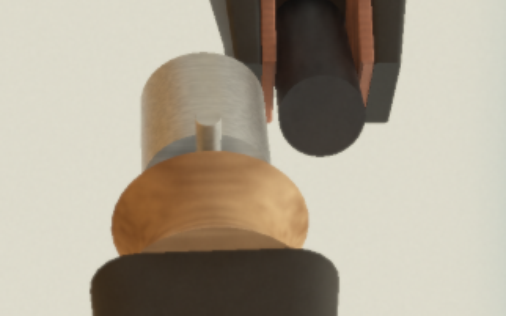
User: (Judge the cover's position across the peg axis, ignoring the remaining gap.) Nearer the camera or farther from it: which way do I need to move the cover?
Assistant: Farther from it.
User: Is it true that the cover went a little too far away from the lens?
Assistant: No
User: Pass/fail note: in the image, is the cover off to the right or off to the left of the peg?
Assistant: Off to the left
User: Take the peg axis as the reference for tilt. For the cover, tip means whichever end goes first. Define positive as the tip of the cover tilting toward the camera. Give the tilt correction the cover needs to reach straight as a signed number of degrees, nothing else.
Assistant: -15
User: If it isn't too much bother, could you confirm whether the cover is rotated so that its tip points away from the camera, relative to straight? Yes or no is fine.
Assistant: No
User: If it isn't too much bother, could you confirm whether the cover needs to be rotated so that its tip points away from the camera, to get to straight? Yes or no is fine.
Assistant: Yes
